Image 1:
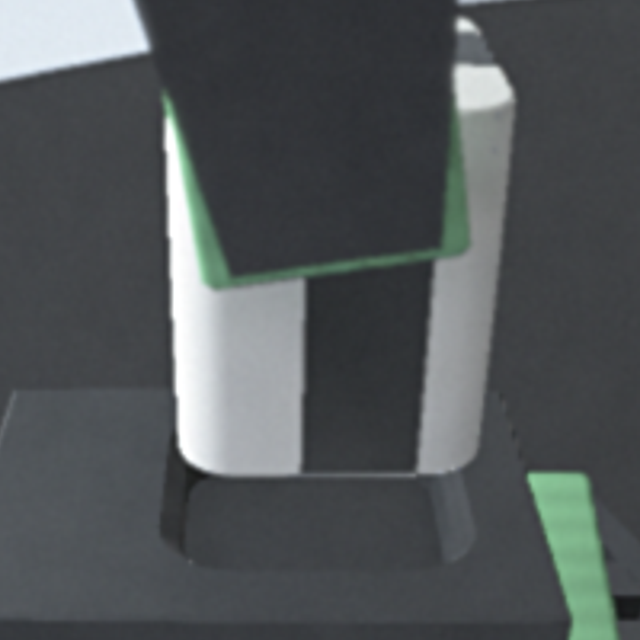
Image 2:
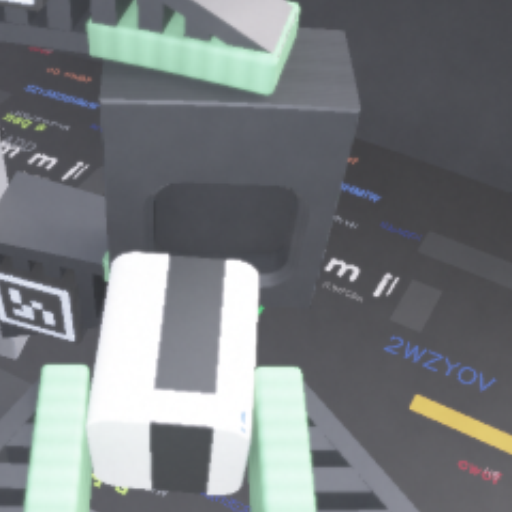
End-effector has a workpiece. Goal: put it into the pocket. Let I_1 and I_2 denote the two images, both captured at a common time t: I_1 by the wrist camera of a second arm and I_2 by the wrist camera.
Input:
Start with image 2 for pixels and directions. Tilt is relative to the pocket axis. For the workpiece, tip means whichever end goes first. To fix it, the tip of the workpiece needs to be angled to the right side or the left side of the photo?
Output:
It needs to be angled to the left side.

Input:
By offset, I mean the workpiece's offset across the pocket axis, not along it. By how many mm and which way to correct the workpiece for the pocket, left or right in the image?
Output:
5.5 mm right

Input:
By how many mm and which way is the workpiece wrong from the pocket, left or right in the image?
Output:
5.5 mm left
